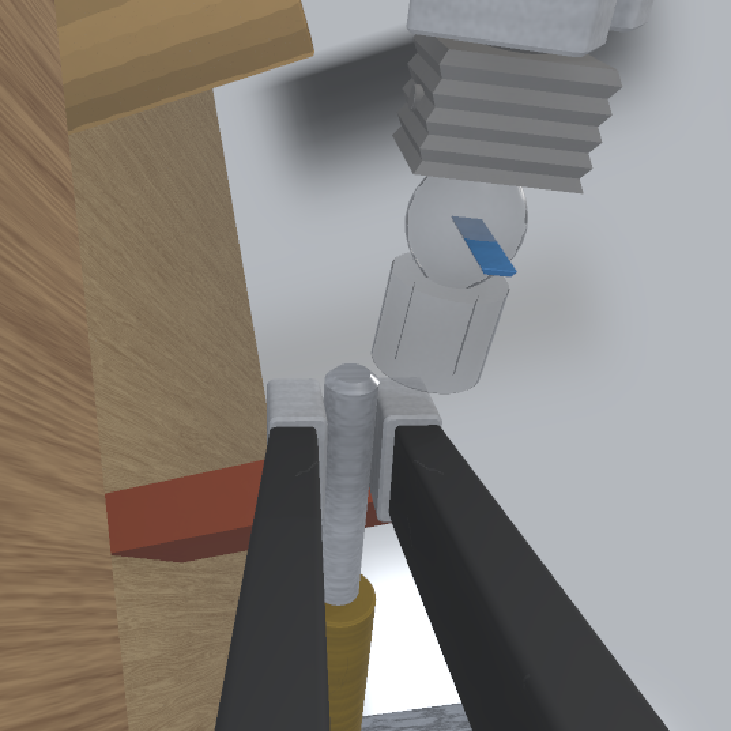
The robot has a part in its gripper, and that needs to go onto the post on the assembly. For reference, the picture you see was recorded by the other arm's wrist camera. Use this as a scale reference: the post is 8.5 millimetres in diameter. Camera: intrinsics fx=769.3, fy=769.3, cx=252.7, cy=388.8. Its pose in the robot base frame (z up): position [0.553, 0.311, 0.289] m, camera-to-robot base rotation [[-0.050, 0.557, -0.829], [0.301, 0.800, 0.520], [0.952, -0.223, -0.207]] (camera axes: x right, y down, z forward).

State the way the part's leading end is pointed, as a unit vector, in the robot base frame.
[0.01, 0.91, -0.41]
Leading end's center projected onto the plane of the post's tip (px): (422, 384)
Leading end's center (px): (425, 363)
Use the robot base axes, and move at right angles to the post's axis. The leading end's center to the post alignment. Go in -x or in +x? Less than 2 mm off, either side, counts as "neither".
-x
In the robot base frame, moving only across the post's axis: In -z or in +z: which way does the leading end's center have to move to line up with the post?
-z
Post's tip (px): (352, 373)
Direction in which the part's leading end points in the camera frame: [-0.11, 0.83, 0.55]
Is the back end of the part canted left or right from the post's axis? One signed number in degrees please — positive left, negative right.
-7.0
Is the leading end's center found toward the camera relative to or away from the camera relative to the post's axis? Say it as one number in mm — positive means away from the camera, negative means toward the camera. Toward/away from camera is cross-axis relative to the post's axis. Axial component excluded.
-1.3
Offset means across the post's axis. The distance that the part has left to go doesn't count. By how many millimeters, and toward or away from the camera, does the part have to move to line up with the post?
1.3 mm away from the camera.
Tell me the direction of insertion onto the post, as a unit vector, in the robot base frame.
[0.00, 0.96, -0.29]
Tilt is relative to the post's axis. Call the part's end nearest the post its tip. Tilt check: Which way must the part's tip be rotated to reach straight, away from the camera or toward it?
The tip must be rotated 1.5° away from the camera.
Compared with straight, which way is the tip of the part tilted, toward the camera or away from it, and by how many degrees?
Toward the camera, 1.5°
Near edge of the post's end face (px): (350, 382)
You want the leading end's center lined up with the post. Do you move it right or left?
Left
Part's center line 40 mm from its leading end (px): (504, 83)
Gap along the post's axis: 3.7 mm
